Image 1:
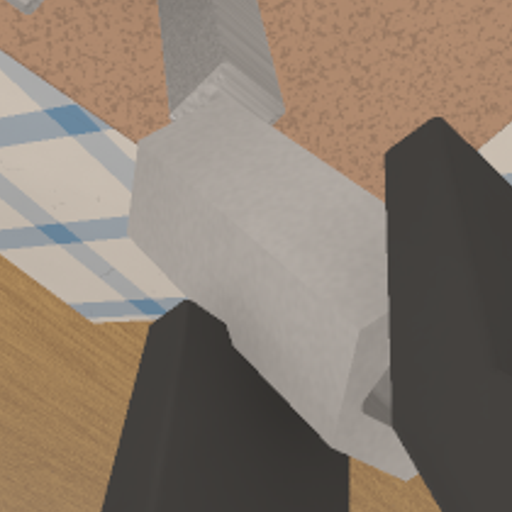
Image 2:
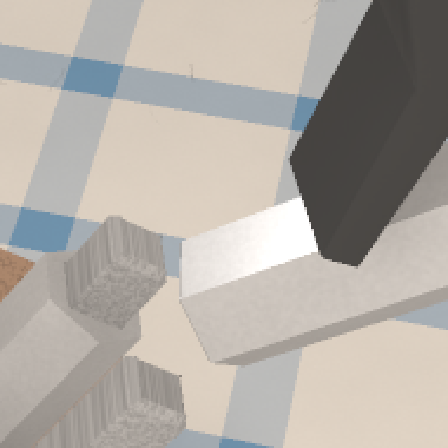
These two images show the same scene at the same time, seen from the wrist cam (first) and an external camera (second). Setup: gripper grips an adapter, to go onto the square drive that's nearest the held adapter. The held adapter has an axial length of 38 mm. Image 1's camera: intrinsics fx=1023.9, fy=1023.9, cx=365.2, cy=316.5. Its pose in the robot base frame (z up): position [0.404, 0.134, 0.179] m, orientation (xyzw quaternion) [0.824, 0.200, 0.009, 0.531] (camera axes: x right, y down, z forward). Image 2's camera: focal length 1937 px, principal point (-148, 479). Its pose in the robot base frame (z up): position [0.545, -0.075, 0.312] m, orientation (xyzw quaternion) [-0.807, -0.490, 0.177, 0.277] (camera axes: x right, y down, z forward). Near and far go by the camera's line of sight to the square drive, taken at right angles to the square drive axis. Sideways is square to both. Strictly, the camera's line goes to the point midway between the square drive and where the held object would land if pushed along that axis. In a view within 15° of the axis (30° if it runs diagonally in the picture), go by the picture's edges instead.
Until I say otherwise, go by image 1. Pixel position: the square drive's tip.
(229, 120)
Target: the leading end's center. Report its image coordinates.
(208, 186)
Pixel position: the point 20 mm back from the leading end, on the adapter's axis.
(312, 273)
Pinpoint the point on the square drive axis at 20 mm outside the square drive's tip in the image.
(249, 231)
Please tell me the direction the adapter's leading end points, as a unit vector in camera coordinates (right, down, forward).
[-0.55, -0.46, 0.69]
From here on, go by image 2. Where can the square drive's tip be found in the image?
(160, 386)
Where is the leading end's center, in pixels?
(211, 305)
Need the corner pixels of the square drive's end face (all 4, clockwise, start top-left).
(134, 355), (181, 374), (187, 418), (139, 399)
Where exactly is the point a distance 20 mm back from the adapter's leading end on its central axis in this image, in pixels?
(352, 255)
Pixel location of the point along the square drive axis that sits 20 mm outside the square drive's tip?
(254, 297)
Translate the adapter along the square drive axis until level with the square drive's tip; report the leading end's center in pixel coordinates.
(149, 365)
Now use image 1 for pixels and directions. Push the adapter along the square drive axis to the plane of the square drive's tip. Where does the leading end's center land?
(198, 113)
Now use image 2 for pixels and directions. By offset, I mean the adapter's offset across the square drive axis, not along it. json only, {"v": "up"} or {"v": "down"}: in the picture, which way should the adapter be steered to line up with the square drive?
{"v": "down"}
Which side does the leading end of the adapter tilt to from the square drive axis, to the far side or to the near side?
near side
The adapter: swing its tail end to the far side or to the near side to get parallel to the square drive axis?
near side
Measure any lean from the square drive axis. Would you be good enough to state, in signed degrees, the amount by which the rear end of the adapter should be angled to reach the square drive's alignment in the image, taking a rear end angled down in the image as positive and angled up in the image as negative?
-23.2°
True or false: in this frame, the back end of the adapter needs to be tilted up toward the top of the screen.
True
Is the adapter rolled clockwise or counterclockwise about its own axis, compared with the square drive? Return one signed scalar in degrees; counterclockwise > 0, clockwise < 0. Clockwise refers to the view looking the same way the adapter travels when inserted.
-0.8
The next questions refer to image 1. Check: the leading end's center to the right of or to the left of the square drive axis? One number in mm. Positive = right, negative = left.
-3
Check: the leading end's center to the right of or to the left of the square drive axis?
left
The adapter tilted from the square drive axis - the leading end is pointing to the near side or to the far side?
far side
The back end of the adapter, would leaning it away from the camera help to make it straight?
Yes
